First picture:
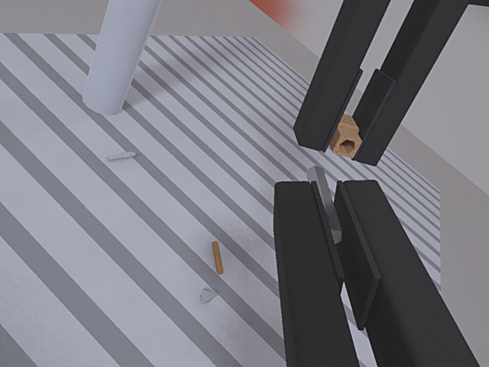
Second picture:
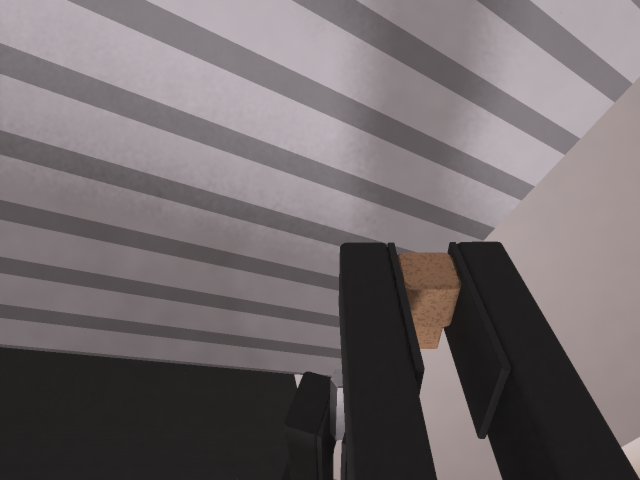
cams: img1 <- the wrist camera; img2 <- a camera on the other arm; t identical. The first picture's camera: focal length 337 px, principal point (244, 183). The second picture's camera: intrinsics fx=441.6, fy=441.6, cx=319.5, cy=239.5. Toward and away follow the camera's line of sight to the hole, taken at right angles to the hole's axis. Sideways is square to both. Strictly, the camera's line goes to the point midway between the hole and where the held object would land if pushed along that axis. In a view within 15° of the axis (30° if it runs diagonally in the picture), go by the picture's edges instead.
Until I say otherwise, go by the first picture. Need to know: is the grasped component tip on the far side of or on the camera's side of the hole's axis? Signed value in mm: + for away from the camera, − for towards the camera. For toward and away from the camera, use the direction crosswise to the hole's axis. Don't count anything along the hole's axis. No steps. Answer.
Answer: -10.2

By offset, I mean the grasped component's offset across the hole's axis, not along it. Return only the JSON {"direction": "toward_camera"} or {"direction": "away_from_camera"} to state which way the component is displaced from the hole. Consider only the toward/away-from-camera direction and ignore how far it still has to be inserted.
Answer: {"direction": "toward_camera"}

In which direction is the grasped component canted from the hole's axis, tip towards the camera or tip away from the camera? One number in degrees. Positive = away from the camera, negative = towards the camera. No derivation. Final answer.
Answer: -1
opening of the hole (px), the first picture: (347, 146)
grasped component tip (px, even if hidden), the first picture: (314, 172)
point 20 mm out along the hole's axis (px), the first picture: (358, 171)
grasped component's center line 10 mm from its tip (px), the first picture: (318, 188)
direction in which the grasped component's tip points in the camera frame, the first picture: [0.02, -0.60, 0.80]
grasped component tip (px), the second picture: (342, 377)
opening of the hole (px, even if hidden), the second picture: (414, 334)
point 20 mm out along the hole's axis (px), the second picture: (406, 377)
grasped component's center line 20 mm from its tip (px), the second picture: (340, 410)
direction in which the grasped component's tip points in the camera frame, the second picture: [-0.01, -0.76, -0.65]
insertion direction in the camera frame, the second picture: [-0.01, -0.78, -0.63]
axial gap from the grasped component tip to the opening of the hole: 24.3 mm
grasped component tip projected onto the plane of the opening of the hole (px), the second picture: (344, 325)
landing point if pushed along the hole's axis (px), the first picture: (306, 142)
